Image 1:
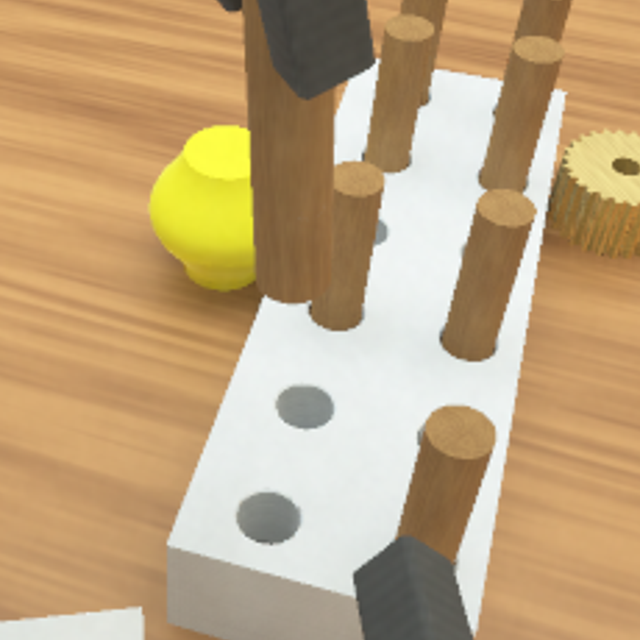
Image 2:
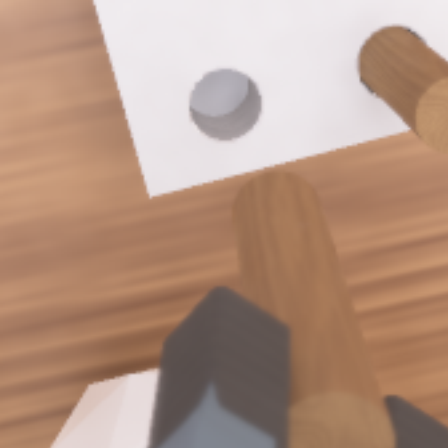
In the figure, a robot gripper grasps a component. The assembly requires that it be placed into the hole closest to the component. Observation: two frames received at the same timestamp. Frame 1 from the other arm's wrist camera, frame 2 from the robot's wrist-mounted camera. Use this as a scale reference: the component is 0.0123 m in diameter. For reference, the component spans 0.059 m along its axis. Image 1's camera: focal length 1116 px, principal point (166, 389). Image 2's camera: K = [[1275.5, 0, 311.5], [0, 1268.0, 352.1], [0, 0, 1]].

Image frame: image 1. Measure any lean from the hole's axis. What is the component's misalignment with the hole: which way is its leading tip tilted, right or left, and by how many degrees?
Right, 5 degrees
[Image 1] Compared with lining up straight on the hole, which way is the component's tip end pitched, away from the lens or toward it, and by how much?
Away from the lens, 2°
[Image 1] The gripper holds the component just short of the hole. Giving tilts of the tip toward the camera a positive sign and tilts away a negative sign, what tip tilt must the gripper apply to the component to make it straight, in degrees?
+2°
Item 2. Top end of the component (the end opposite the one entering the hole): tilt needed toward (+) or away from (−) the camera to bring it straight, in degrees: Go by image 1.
-2°
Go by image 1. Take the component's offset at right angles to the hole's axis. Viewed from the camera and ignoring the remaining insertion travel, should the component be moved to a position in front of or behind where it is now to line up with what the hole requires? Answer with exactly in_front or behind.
in_front
